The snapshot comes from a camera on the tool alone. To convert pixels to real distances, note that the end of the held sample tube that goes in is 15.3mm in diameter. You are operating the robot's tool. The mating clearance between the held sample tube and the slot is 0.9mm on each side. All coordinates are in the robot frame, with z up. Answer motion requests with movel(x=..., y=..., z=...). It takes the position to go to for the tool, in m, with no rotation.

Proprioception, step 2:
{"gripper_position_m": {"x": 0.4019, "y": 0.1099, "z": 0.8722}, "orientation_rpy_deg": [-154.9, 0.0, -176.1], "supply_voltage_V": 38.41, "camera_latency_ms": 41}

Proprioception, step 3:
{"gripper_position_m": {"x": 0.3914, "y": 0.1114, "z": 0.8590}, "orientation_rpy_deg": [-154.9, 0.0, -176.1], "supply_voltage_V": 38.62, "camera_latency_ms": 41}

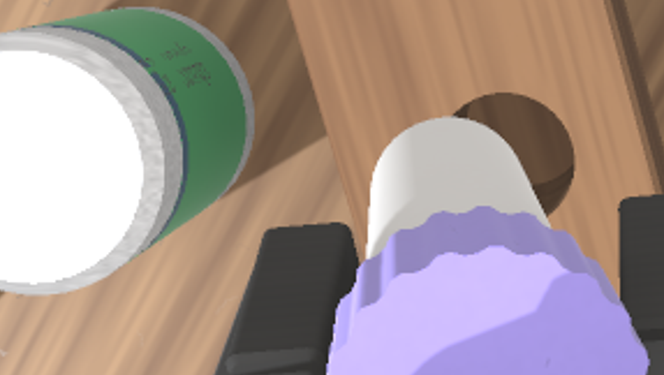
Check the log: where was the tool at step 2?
{"x": 0.4019, "y": 0.1099, "z": 0.8722}

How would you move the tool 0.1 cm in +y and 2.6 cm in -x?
movel(x=0.3654, y=0.1124, z=0.8590)
